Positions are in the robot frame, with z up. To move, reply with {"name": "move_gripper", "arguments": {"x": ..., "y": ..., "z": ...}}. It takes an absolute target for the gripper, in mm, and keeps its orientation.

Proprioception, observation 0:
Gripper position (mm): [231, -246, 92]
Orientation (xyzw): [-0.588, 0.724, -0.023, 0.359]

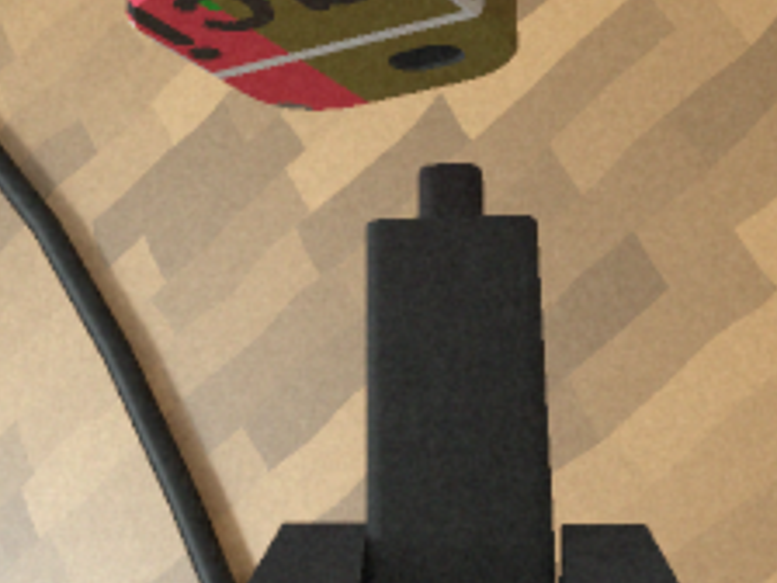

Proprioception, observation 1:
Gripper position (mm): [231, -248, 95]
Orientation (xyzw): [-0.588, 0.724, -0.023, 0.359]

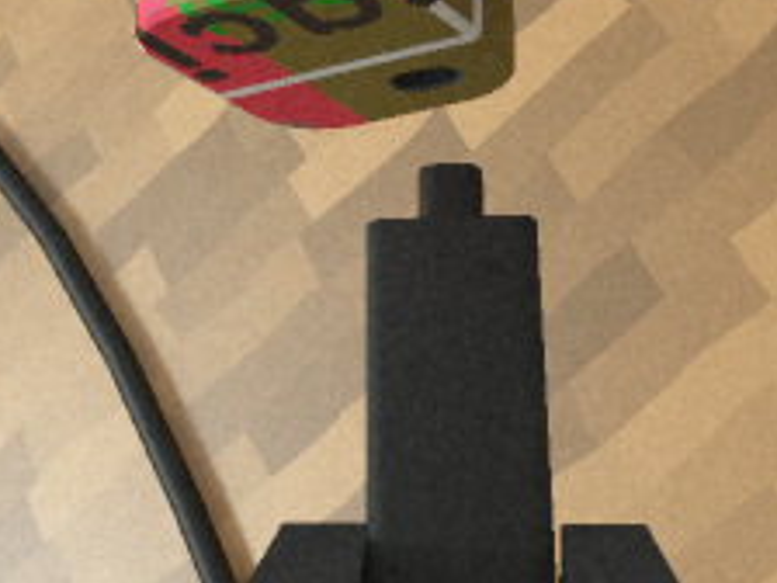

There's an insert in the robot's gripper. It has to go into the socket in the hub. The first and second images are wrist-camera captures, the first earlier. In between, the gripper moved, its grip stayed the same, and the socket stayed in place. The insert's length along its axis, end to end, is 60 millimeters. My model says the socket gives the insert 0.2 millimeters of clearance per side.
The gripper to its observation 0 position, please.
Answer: {"name": "move_gripper", "arguments": {"x": 231, "y": -246, "z": 92}}
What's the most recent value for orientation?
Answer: [-0.588, 0.724, -0.023, 0.359]
